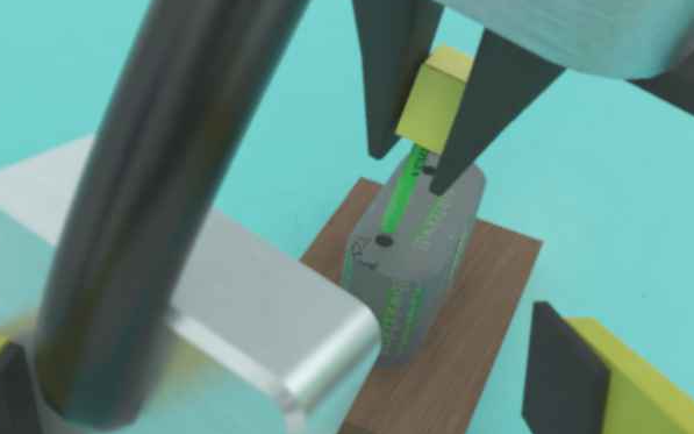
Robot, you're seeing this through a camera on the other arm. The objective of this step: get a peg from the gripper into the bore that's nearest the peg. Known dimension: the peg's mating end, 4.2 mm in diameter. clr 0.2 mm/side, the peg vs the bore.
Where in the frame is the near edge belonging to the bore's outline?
(382, 246)

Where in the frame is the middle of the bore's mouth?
(384, 240)

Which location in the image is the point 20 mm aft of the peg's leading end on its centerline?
(412, 170)

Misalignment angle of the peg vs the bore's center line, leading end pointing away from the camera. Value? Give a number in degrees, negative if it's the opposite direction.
0.0

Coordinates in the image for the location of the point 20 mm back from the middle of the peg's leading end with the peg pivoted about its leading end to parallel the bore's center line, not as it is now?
(400, 166)

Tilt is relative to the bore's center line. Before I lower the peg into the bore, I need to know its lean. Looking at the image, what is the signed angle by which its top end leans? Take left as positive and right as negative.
-8.3°

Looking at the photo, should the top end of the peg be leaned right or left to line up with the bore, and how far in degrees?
Left, 8.3°

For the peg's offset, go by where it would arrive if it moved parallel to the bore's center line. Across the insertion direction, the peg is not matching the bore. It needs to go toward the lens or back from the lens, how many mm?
Toward the lens, 3.3 mm.

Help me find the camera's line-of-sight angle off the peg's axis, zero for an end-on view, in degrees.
51.3

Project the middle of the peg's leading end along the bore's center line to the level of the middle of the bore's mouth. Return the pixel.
(385, 232)

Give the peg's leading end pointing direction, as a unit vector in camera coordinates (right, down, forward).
[-0.23, 0.64, 0.73]

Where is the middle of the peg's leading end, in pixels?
(386, 231)

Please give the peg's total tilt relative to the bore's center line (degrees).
8.3
